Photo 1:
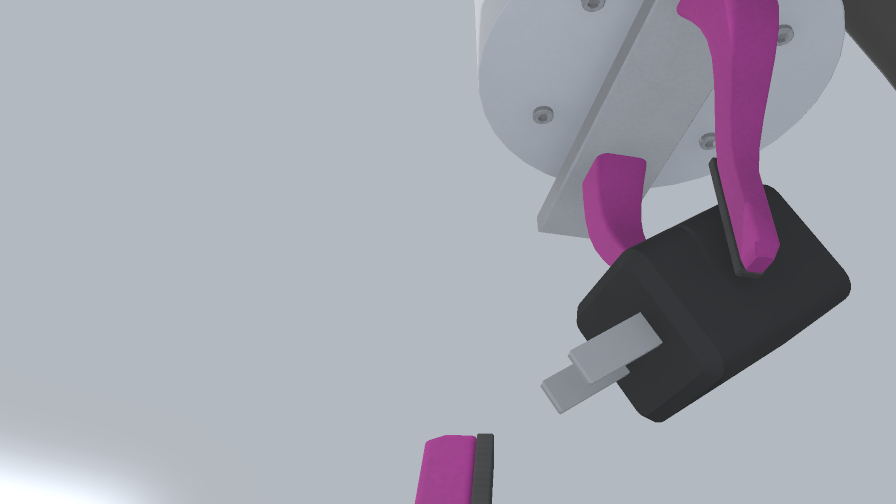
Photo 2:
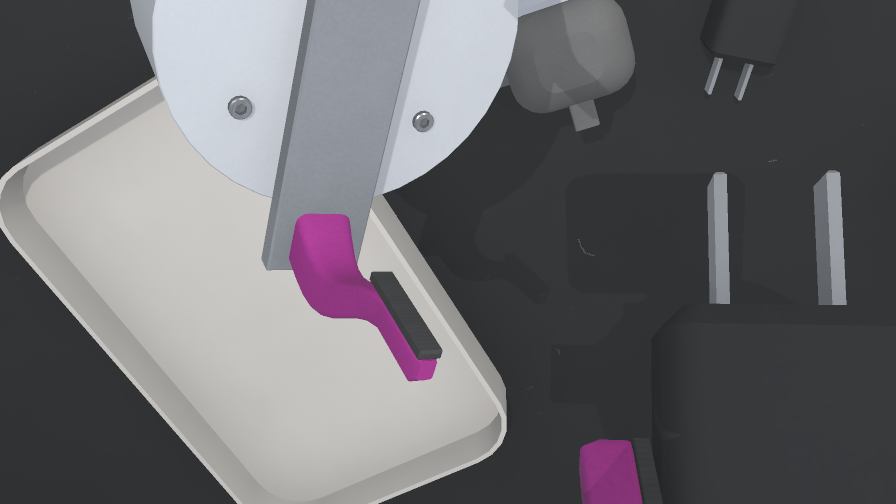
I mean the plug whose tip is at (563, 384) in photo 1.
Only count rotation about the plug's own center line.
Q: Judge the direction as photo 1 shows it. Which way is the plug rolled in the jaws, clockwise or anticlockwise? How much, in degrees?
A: Clockwise, 4.9°

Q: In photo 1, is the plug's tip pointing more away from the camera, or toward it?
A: Toward
